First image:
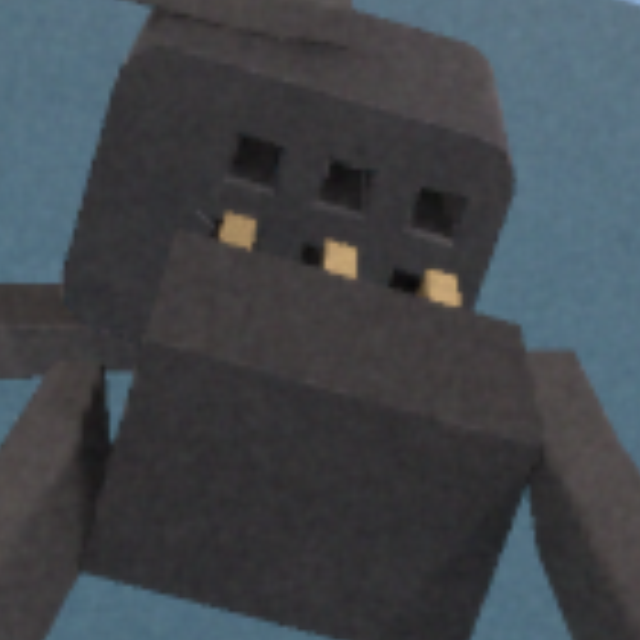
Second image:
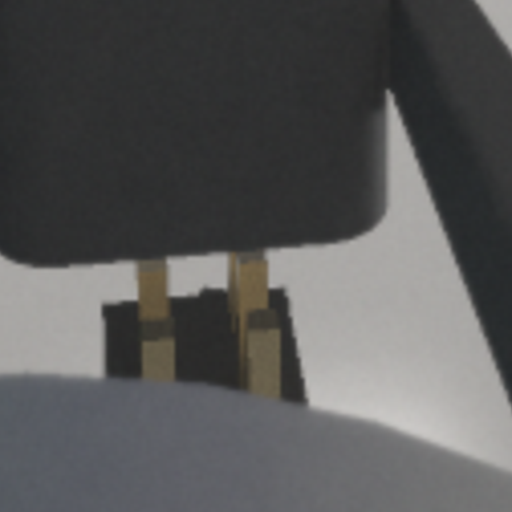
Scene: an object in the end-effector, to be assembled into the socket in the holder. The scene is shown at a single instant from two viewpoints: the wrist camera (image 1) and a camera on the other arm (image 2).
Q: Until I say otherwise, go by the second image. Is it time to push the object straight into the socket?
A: Yes. It's lined up and straight, so guide it straight in.
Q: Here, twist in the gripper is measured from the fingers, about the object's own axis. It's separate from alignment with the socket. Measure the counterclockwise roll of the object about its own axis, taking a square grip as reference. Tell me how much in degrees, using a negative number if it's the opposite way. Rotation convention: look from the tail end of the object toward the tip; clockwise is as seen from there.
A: -18.5
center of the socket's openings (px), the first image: (332, 230)
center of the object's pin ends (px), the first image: (323, 304)
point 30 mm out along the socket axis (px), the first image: (323, 335)
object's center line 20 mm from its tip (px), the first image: (316, 386)
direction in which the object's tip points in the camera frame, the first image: [0.00, -0.26, 0.97]
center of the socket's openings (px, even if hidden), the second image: (195, 85)
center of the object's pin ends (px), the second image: (201, 257)
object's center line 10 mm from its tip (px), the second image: (203, 330)
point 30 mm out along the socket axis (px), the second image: (201, 309)
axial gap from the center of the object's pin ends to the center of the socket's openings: 2.25 cm
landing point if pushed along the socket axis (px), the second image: (197, 87)
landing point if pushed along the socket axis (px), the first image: (329, 228)
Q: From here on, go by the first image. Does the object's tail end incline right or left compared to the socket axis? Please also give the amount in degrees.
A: 0.1 degrees right
